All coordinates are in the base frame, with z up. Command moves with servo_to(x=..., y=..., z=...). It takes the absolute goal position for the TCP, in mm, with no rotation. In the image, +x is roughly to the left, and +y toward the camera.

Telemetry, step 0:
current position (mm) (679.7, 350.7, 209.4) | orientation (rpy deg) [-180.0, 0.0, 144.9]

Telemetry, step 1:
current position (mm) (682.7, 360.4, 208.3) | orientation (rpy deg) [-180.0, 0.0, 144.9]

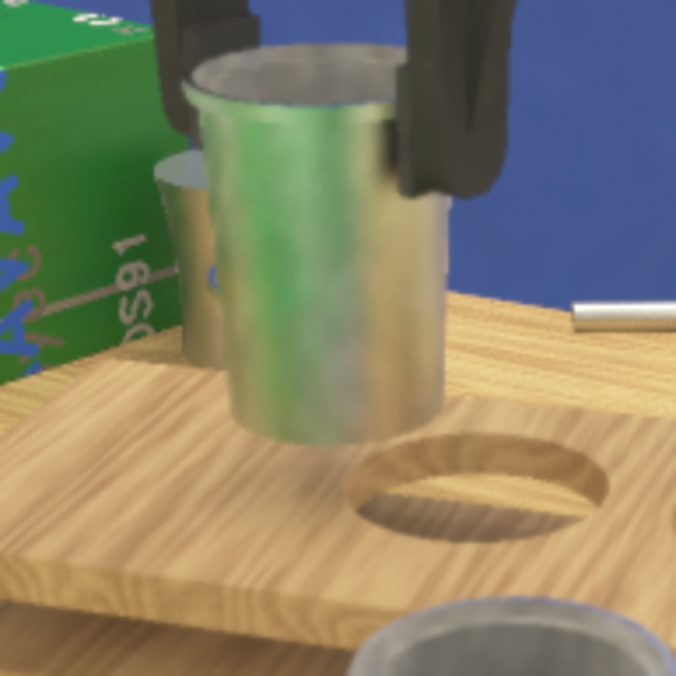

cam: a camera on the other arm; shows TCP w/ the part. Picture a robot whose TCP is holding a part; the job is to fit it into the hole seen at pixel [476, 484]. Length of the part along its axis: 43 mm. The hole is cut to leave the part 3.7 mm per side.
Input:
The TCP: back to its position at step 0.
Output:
servo_to(x=679.7, y=350.7, z=209.4)
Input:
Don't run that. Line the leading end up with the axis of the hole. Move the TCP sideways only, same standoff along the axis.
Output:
servo_to(x=664.4, y=359.4, z=208.3)
